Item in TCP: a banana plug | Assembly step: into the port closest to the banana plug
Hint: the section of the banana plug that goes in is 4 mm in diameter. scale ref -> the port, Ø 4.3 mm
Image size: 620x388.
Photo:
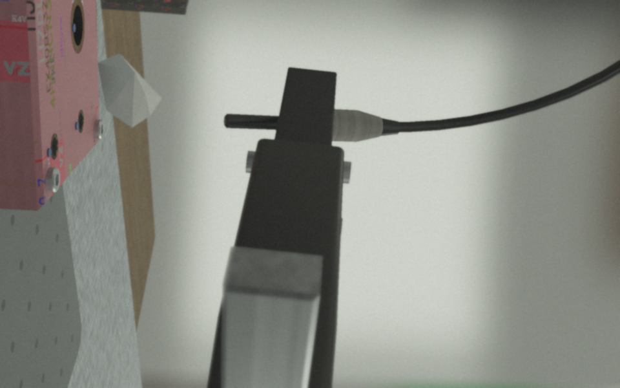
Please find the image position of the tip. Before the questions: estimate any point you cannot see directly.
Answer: x=224, y=120

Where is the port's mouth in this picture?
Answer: x=80, y=121

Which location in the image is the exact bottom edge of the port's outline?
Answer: x=80, y=129

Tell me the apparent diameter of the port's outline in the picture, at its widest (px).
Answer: 16 px

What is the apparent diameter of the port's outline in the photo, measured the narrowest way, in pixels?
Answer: 4 px

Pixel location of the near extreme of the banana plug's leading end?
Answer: x=225, y=120

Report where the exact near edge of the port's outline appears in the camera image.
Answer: x=78, y=121

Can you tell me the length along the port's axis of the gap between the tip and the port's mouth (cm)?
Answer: 3.72 cm

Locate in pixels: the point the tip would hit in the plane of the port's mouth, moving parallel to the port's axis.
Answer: x=83, y=112

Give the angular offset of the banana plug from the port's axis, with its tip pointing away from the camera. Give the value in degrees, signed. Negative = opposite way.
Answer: -15

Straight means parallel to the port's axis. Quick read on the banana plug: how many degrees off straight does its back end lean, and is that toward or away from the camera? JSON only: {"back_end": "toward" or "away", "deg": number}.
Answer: {"back_end": "away", "deg": 15}

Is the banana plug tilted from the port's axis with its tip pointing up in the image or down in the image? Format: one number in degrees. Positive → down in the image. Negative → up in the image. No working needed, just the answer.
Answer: 1

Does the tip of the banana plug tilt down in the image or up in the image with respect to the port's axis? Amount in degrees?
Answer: down, 1°
